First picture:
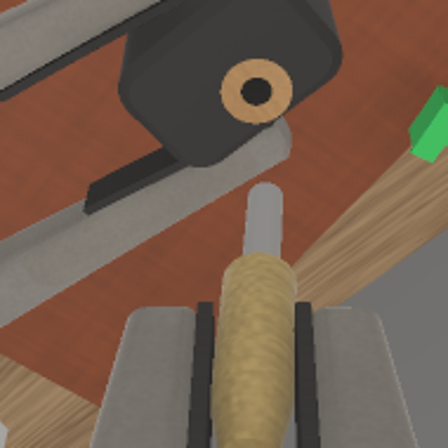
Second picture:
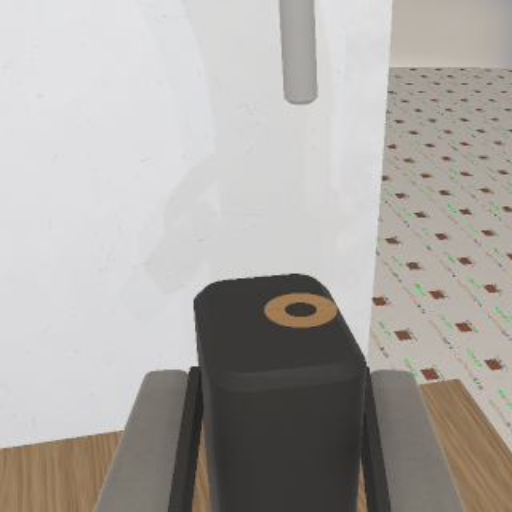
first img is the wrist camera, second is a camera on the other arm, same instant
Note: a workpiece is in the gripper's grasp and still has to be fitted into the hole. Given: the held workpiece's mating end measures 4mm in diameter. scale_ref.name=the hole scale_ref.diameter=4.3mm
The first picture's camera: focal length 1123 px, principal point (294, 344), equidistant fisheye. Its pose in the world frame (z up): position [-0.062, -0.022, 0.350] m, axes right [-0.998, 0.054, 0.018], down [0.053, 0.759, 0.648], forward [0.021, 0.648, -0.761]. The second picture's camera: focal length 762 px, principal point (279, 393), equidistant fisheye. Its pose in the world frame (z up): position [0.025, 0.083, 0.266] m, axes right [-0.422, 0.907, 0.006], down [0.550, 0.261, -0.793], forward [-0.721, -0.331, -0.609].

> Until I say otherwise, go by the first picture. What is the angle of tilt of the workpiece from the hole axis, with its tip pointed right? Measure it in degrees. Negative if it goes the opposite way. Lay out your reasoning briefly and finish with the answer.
Tip at (265, 194)
30 mm back along its center line: (254, 356)
If it were straight, that would be at (280, 357)
The difference has a component of 25.2 px left
At about 10.73 px/mm, that's 25.2 / 10.73 = 2.3 mm
Its rear end leans asin(2.3 / 30) = 4° that way, so its tip points right
Answer: 4

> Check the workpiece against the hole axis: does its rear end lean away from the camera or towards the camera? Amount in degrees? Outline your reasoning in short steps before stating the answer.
If it were straight, the workpiece would be seen about 30° from end-on
It's seen about 30° from end-on
Its rear end leans 30 - 30 = 0°
Answer: 0°
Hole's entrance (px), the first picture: (256, 91)
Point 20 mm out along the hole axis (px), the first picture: (262, 160)
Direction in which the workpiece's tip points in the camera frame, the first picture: [0.01, -0.61, 0.79]
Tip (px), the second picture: (301, 101)
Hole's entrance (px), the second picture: (300, 309)
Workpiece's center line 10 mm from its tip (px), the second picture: (297, 20)
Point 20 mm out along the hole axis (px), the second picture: (300, 166)
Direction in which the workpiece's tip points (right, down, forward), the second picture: [0.05, 0.79, 0.61]
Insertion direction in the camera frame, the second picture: [0.01, 0.83, 0.56]
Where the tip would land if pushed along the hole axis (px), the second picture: (301, 309)
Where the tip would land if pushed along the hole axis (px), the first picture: (256, 91)

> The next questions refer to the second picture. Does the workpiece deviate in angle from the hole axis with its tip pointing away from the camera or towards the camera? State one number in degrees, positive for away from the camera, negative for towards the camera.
4

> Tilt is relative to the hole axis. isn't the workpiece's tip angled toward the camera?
no
